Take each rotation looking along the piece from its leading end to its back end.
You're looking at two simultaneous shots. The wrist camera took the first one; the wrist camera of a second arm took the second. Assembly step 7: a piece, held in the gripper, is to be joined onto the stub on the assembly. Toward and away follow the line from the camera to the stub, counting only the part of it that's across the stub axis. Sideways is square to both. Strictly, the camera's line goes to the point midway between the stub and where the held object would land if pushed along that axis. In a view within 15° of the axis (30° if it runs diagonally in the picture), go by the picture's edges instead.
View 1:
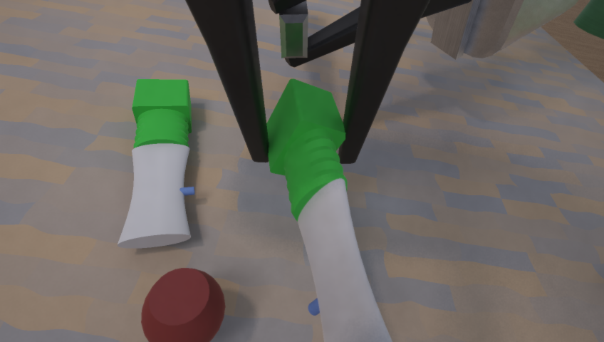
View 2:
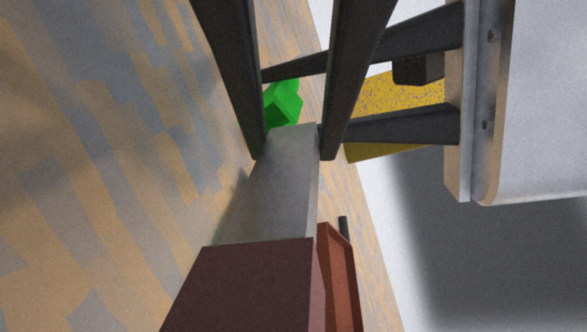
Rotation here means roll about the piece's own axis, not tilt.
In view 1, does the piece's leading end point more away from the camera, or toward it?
Away
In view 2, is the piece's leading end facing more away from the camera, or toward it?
Toward
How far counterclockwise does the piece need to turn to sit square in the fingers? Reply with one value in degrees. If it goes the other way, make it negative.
-27
